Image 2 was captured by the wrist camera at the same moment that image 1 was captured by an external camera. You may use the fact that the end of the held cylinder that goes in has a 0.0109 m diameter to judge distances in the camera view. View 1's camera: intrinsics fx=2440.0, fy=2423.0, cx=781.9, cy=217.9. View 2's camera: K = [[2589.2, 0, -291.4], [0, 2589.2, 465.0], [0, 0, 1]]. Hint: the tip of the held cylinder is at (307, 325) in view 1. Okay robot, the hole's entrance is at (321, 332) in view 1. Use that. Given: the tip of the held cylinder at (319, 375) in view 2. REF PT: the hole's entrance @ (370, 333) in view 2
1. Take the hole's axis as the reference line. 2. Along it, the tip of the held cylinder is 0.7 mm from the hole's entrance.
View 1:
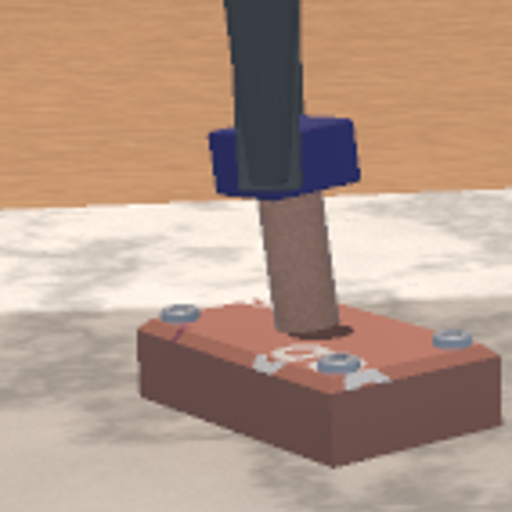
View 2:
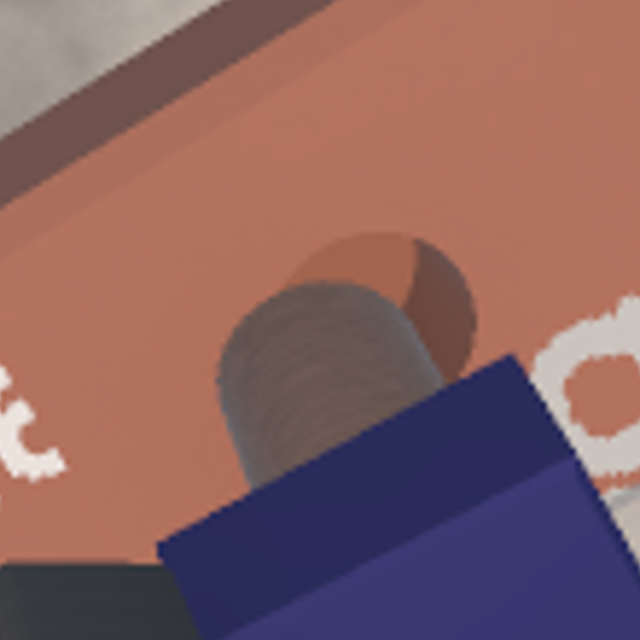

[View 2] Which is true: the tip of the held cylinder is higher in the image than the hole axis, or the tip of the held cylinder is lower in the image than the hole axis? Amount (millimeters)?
lower, 2 mm
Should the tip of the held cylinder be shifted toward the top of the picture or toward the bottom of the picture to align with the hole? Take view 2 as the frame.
up
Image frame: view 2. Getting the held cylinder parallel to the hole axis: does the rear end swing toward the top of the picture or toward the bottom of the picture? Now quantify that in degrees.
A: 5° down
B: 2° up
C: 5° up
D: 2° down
C
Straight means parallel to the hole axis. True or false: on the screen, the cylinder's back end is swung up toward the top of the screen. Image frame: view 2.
False
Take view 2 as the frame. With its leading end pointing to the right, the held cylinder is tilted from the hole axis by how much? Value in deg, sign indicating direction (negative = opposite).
2
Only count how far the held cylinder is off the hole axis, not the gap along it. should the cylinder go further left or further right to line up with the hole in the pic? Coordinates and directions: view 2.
further right
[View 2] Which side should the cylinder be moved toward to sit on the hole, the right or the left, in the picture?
right
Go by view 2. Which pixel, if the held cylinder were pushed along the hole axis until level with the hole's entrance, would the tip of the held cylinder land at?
(316, 371)
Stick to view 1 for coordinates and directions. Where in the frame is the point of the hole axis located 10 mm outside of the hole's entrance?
(318, 274)
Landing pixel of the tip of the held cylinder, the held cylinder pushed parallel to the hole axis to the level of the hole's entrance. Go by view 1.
(307, 328)
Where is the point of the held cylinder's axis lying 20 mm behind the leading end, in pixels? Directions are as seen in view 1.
(291, 210)
